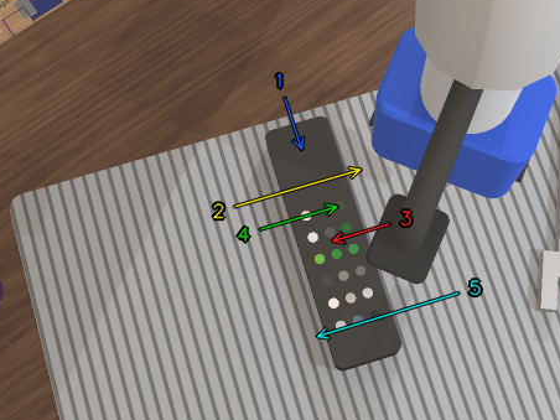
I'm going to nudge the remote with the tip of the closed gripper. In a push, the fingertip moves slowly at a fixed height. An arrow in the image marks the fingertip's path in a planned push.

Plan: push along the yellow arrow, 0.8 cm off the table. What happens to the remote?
It slides, and turns clockwise by about 35° (seen from above).
